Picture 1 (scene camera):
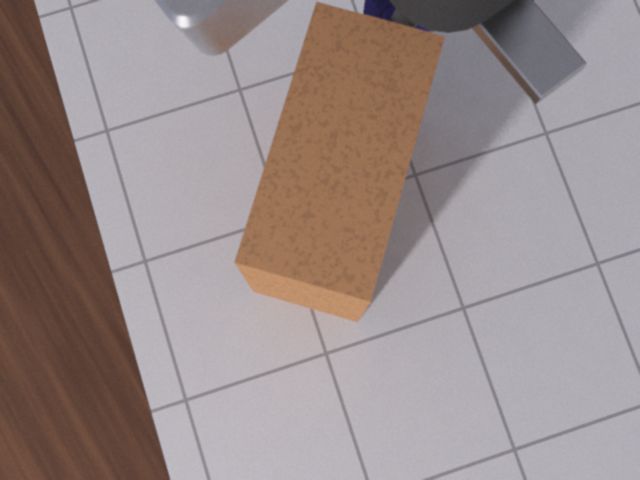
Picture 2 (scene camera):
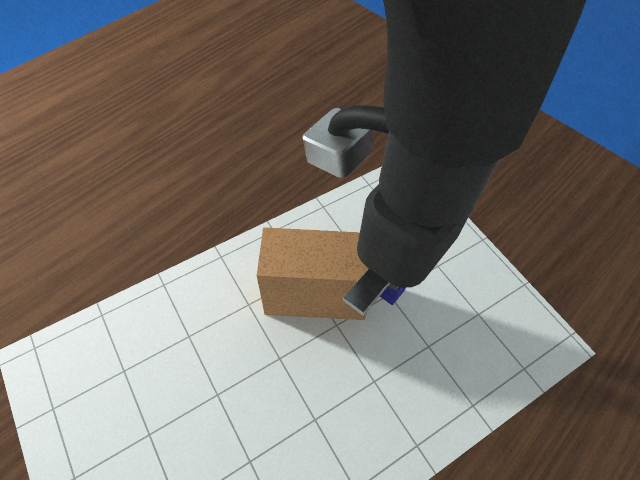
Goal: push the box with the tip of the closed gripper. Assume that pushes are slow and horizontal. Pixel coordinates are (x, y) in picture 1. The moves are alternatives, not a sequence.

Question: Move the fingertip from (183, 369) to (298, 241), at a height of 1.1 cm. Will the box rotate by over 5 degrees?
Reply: No

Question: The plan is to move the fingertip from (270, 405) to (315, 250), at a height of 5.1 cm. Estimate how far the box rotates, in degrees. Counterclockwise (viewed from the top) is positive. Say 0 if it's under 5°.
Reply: 0

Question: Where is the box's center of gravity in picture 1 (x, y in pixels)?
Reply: (339, 177)
